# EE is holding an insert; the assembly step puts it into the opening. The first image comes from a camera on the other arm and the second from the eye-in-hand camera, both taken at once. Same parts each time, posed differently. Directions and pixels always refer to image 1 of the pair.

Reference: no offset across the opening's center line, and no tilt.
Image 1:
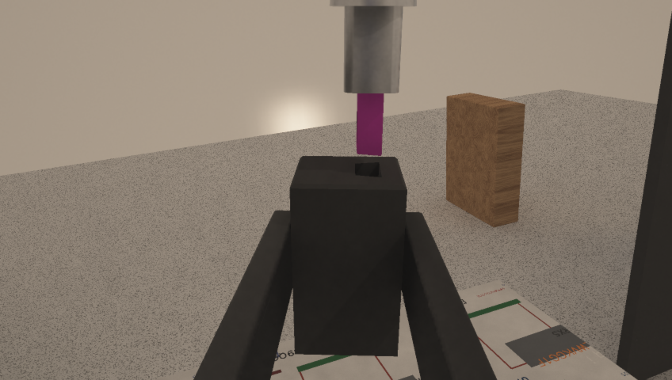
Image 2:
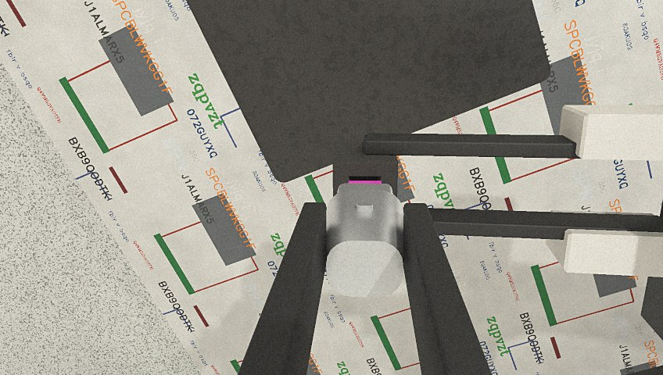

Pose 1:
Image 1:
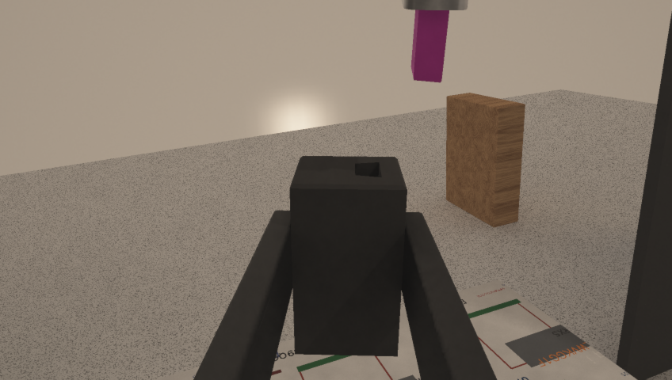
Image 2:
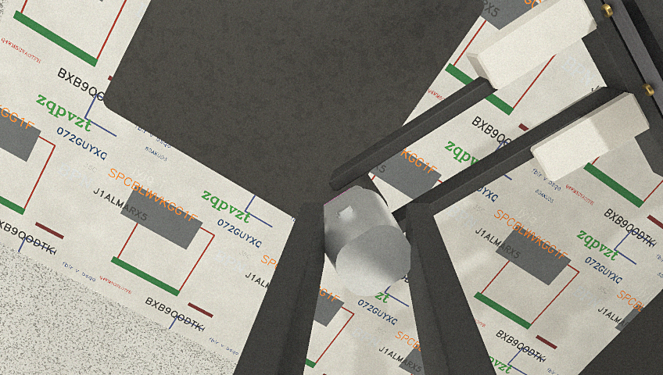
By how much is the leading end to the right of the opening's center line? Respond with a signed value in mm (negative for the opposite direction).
12.0

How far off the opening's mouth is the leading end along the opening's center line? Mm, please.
23.1 mm
